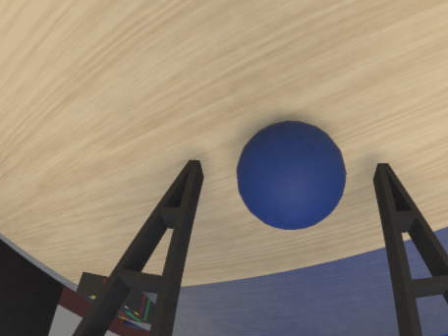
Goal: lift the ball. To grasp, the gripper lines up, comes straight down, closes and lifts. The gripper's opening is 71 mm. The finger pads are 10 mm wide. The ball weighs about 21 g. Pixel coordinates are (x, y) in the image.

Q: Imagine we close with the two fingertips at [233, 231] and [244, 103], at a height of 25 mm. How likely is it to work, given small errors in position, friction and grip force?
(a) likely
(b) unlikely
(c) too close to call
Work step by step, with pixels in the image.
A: Way in: clear.
The fingers overlap it by 9 mm from their tips.
They meet a corner or a slope.
That's too steep for friction to hold.
Answer: b
